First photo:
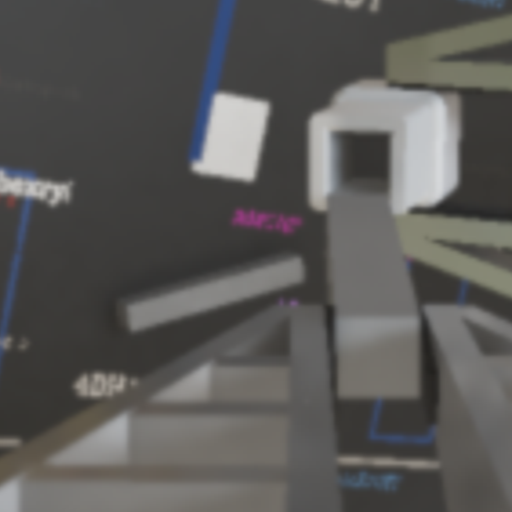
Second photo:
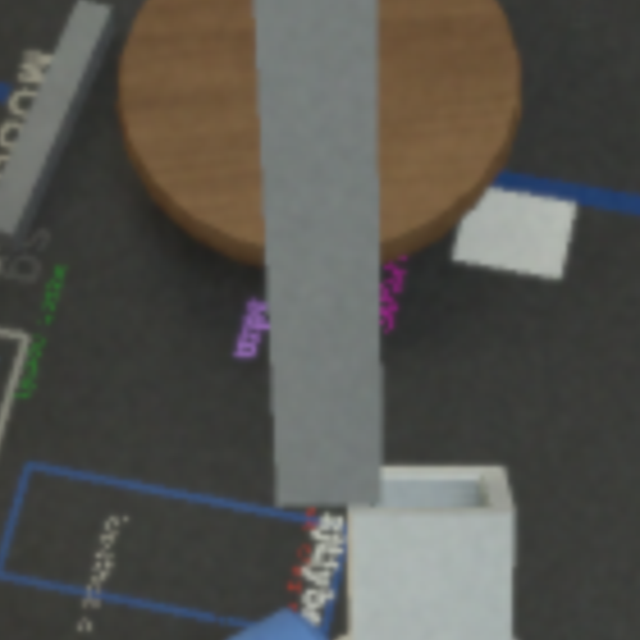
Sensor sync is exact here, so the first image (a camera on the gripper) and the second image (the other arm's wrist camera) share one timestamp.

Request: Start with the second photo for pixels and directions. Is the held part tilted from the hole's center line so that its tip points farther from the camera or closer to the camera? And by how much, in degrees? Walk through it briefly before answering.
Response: If it were straight, the held part would be seen about 73° from end-on
It's seen about 56° from end-on
Its back end leans 73 - 56 = 17° closer to the camera, so its tip points farther from the camera
=> farther, 17°
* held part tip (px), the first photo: [357, 224]
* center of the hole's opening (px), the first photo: [357, 164]
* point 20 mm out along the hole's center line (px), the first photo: [310, 192]
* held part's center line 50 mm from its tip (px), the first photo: [374, 336]
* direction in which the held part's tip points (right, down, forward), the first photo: [-0.01, -0.23, 0.97]
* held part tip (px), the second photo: [329, 476]
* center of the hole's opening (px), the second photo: [428, 489]
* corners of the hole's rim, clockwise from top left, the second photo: [374, 475], [478, 474], [484, 505], [376, 506]
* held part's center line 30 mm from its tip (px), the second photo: [318, 85]
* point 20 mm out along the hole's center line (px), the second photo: [429, 213]
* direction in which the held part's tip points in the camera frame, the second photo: [0.02, 0.80, 0.60]
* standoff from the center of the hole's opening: 1.2 mm
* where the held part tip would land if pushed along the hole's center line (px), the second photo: [330, 492]
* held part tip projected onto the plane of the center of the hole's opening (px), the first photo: [359, 222]
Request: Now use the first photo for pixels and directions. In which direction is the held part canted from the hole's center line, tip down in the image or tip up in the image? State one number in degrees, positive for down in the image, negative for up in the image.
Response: -1
